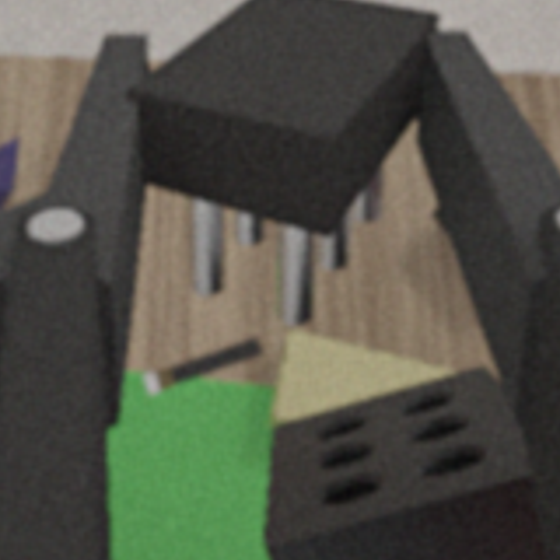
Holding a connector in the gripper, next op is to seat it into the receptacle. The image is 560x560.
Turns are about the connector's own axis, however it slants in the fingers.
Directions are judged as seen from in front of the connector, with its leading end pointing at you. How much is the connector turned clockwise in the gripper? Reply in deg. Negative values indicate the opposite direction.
-28
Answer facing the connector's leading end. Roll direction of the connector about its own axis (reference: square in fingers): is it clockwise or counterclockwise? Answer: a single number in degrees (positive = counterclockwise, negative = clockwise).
28
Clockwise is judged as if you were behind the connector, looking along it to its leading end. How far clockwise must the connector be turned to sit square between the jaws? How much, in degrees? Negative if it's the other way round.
-28
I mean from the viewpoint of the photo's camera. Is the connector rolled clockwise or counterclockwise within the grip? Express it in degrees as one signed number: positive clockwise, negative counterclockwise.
28
